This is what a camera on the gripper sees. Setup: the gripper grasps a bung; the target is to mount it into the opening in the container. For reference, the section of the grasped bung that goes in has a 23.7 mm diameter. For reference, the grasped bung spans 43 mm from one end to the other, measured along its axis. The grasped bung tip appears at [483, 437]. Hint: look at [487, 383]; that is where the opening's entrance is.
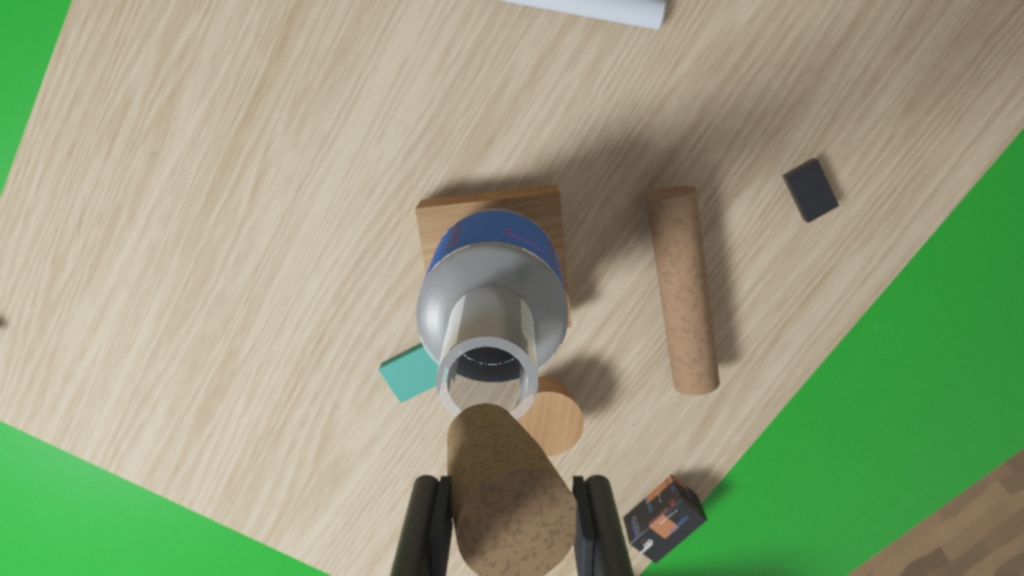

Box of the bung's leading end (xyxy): [446, 403, 518, 471]
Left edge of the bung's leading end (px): [446, 438]
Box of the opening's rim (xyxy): [446, 346, 527, 418]
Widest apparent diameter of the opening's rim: 81 px
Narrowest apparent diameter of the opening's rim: 72 px
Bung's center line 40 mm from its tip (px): [515, 519]
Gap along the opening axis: 25.9 mm
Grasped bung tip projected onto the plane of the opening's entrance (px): [486, 390]
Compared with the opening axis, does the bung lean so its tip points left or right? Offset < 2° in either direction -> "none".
Left
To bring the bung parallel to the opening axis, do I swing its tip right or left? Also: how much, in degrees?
Right, 11°
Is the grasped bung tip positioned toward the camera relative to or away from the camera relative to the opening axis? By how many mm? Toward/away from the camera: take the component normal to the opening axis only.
Away, 2.2 mm
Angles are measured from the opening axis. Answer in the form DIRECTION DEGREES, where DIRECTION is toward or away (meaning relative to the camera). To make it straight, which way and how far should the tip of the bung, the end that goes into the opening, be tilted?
toward 9
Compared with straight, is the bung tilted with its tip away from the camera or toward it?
It's tilted with its tip away from the camera.
